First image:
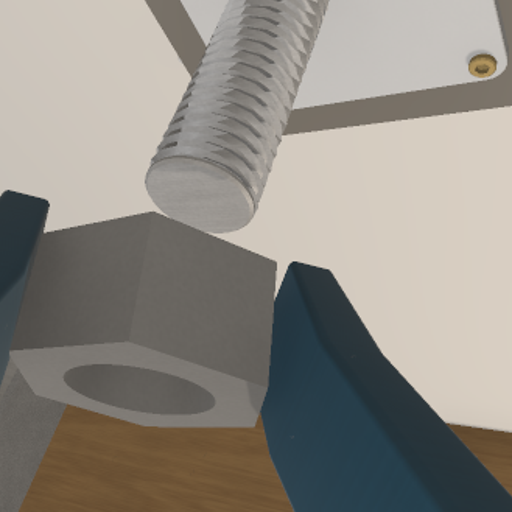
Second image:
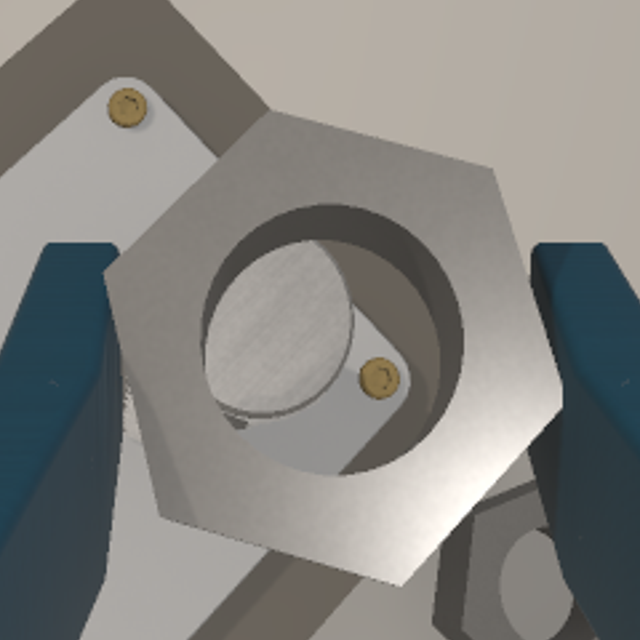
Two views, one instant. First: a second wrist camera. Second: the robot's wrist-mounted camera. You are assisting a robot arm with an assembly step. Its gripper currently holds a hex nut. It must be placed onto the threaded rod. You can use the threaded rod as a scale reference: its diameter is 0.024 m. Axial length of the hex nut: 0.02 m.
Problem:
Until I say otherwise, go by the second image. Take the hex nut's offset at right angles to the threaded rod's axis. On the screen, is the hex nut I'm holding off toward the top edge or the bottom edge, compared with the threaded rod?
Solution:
bottom
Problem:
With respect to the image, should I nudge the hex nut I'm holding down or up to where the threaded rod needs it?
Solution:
up
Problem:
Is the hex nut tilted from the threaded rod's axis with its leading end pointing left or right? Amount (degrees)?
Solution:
Right, 12 degrees
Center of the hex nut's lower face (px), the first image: [158, 276]
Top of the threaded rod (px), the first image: [197, 199]
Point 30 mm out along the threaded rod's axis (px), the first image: [143, 329]
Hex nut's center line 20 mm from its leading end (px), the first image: [139, 389]
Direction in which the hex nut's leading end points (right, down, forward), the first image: [0.16, -0.85, 0.50]
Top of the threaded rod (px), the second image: [261, 315]
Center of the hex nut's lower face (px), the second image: [322, 358]
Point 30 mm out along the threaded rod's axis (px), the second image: [325, 281]
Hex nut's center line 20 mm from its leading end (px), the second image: [331, 336]
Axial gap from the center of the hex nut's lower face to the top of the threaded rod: 23 mm
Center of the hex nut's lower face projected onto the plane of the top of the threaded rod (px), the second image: [273, 376]
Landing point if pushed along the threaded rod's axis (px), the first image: [200, 178]
